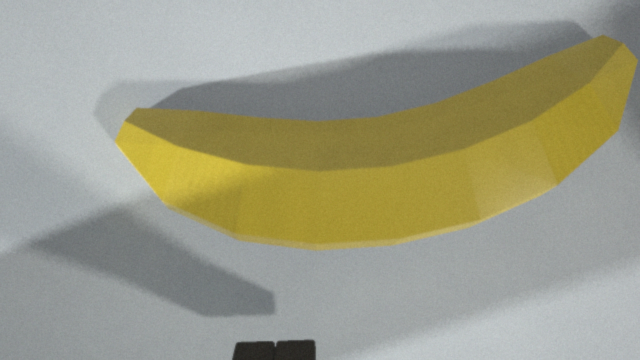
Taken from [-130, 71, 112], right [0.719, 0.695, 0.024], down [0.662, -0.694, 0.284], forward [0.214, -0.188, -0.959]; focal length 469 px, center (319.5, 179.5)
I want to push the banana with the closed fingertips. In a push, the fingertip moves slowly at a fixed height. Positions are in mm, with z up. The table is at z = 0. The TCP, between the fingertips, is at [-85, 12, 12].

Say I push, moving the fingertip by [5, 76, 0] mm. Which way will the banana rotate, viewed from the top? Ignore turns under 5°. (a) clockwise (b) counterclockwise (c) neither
b
